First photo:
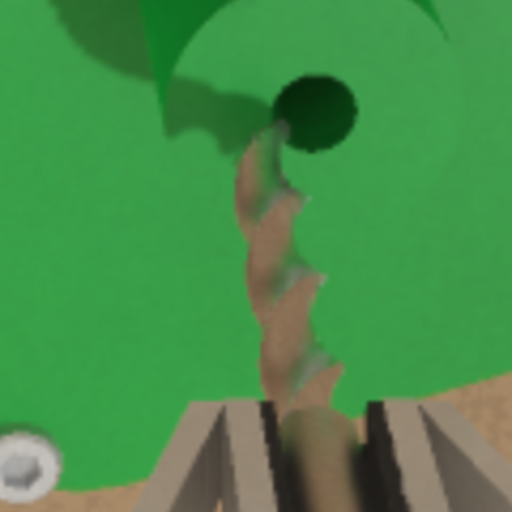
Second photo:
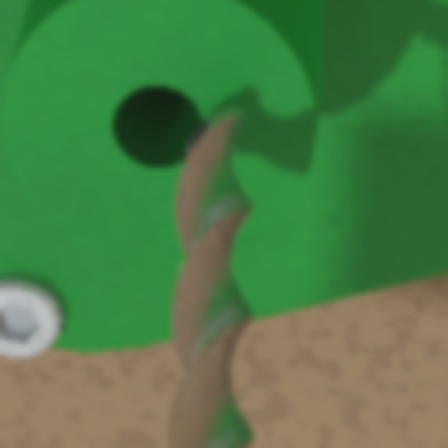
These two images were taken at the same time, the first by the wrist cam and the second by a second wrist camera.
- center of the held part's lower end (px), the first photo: [261, 146]
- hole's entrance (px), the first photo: [314, 113]
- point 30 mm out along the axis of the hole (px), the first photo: [391, 367]
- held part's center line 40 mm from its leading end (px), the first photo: [320, 469]
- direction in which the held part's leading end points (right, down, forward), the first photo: [-0.01, -0.41, 0.91]
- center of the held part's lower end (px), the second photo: [215, 131]
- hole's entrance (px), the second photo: [158, 127]
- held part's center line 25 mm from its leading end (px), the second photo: [212, 384]
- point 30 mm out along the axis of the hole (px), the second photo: [113, 396]
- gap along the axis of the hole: 2.3 mm
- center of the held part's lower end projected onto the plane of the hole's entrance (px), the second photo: [218, 113]
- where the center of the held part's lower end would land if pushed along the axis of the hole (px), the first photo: [256, 129]
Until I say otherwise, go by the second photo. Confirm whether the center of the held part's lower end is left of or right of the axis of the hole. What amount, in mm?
right, 3.3 mm
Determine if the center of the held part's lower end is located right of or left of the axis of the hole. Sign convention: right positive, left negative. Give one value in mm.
+3.3
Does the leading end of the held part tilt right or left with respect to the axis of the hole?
left
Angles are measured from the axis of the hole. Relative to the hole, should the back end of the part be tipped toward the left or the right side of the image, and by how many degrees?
Toward the left side, 3.3 degrees
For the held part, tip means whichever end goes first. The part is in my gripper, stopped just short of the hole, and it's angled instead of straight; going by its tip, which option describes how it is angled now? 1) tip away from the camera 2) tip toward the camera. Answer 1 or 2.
2
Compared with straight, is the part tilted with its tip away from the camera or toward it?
It's tilted with its tip toward the camera.
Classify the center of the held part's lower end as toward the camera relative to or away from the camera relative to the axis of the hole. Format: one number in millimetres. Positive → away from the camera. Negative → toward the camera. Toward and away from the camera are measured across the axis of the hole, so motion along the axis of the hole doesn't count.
-1.4
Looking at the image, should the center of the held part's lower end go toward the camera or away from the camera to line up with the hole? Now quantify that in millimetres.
away, 1.4 mm
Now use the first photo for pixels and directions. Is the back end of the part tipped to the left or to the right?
left
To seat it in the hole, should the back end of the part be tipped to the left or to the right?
right
